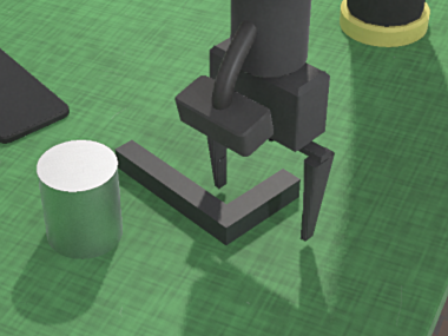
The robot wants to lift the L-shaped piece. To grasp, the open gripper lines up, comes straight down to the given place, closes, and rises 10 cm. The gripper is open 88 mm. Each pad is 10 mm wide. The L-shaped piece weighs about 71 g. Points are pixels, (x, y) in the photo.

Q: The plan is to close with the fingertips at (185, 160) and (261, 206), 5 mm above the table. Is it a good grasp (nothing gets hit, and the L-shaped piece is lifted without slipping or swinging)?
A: No.
